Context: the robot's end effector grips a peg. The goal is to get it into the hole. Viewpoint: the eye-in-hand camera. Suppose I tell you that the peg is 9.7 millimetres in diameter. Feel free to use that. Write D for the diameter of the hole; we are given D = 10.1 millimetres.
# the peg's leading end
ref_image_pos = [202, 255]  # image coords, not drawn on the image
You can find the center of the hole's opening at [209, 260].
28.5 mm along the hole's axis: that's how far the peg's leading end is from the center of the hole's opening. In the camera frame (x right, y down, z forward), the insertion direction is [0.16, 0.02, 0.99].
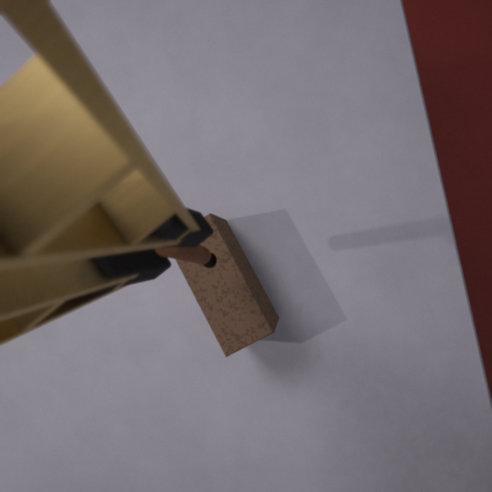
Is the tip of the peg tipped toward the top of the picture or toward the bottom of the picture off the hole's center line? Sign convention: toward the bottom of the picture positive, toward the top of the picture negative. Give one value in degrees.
4
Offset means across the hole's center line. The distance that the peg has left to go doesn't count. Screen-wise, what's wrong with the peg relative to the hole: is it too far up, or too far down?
It's too far up on the screen.
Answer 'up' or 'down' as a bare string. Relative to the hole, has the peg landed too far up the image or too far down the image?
up
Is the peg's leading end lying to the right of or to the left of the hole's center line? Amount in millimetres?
Right, 4 mm
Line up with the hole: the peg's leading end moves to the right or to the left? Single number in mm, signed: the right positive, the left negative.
-4
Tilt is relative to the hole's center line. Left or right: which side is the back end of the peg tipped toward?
Right
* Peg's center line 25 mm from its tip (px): [193, 252]
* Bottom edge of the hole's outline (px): [209, 268]
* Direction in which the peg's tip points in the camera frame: [0.06, 0.09, 0.99]
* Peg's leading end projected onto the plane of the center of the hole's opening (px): [214, 255]
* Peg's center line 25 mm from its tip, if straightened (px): [188, 256]
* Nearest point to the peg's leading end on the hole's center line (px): [195, 261]
